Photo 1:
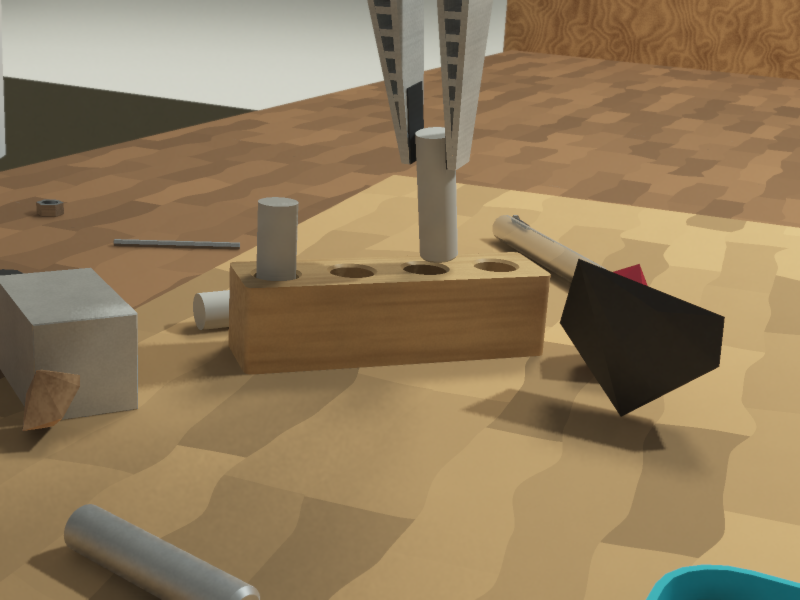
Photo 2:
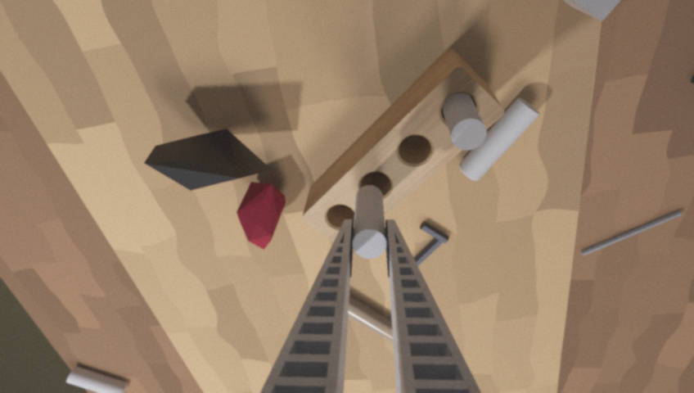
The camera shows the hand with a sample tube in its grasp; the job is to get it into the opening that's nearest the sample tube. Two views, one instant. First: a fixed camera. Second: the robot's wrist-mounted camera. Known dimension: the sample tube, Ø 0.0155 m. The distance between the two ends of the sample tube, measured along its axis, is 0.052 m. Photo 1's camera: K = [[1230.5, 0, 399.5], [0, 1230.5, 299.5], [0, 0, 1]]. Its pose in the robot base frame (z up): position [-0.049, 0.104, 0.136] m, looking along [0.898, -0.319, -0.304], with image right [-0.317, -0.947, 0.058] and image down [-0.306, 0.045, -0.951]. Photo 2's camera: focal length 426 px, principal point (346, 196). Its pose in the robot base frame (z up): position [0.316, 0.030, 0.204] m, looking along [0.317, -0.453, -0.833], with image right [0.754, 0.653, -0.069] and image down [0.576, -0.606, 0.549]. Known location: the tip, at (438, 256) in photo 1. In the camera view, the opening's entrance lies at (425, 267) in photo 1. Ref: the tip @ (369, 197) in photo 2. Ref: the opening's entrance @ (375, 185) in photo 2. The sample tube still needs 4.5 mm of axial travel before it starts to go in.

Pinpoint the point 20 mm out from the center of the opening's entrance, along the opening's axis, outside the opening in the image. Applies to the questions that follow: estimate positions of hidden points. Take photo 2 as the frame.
(375, 205)
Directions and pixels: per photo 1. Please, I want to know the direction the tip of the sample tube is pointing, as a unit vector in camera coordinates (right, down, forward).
[0.04, 0.91, 0.42]
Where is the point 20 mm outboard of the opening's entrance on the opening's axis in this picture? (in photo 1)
(428, 220)
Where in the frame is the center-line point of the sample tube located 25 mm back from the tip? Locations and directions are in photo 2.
(369, 217)
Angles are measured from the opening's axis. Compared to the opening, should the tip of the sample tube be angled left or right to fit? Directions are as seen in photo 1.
Left.
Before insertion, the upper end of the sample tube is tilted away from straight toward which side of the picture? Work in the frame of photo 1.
Left
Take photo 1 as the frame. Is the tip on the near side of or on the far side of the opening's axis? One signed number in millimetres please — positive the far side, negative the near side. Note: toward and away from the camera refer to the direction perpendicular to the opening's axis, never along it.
+3
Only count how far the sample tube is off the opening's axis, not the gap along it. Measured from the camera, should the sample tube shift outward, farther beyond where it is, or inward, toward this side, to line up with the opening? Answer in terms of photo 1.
Inward
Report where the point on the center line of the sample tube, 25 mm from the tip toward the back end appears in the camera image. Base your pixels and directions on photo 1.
(437, 198)
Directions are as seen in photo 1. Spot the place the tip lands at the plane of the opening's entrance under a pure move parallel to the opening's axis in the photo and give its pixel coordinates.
(438, 266)
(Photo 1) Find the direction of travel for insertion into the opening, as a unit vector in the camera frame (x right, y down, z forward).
[-0.06, 0.95, 0.30]
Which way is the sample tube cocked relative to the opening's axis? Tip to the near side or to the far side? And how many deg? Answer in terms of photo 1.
7 deg to the far side
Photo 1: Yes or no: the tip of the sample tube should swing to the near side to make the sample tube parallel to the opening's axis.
yes
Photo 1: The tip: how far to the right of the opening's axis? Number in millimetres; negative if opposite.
+5
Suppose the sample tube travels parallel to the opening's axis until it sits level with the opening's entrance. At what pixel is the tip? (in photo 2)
(369, 192)
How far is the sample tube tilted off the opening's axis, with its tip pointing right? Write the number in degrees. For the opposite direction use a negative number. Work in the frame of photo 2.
-1
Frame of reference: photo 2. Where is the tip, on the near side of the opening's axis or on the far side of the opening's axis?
far side
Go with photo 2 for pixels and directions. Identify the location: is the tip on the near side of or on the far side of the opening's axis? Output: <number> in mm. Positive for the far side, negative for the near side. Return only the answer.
+5
